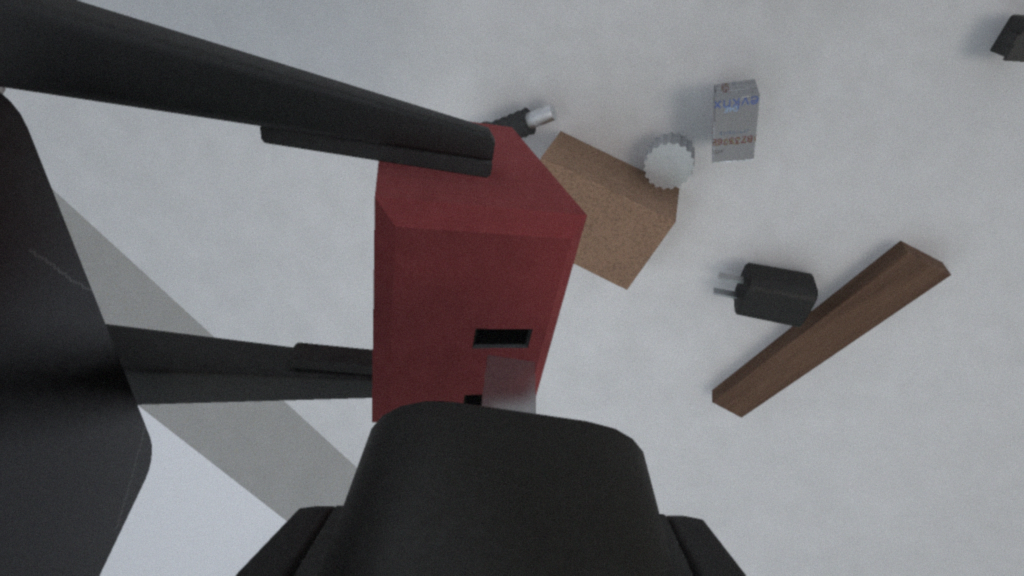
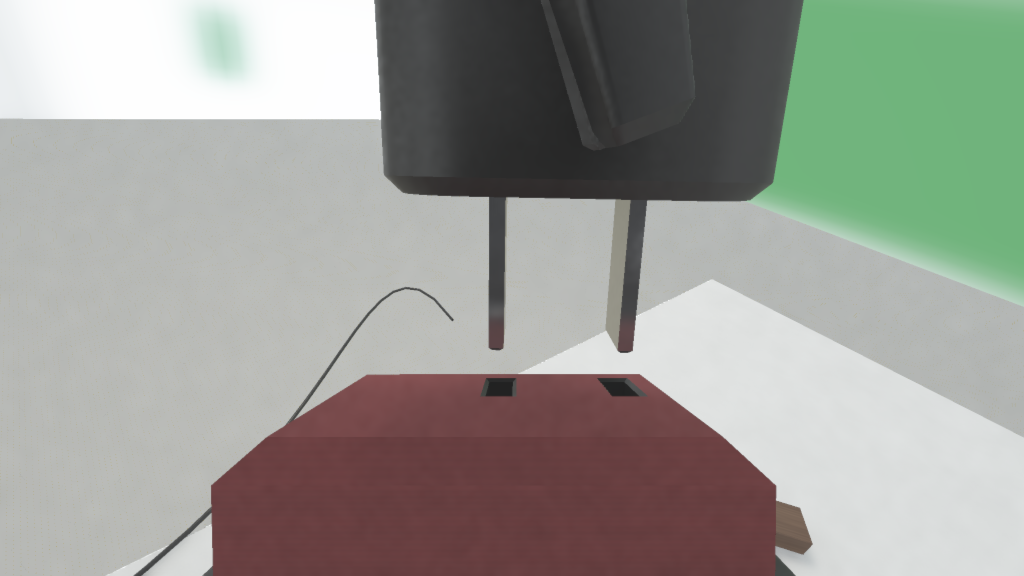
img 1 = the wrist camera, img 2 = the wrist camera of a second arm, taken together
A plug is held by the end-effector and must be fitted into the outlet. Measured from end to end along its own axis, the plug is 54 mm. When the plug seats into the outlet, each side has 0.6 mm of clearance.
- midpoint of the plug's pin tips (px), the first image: (502, 394)
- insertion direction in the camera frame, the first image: [-0.21, -0.55, 0.81]
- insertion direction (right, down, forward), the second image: [0.00, 1.00, 0.03]
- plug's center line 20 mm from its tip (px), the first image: (494, 537)
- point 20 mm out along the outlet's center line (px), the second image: (559, 195)
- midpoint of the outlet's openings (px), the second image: (559, 386)
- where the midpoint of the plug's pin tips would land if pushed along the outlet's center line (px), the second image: (557, 386)
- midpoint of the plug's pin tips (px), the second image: (557, 341)

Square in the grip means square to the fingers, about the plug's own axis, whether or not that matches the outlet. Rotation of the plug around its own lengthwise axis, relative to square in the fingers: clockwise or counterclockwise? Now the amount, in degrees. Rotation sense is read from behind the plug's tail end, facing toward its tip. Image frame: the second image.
clockwise, 10 degrees
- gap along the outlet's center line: 5 mm
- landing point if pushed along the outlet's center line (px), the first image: (496, 370)
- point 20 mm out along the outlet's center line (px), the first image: (527, 494)
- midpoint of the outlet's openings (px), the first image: (495, 371)

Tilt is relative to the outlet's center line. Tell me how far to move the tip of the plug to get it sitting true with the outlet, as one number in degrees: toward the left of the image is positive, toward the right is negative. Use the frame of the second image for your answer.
-3°

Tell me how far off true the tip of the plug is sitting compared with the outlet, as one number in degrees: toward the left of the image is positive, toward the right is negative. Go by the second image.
3°

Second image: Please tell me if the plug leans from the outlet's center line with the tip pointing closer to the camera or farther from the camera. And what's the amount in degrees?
farther, 13 degrees

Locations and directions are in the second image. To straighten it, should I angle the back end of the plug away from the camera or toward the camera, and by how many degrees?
Away from the camera, 13 degrees
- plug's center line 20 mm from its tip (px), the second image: (567, 141)

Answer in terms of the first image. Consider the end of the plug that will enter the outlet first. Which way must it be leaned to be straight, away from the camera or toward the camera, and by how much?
Toward the camera, 3°

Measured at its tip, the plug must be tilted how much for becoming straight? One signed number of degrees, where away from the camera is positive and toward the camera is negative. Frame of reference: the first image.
-3°
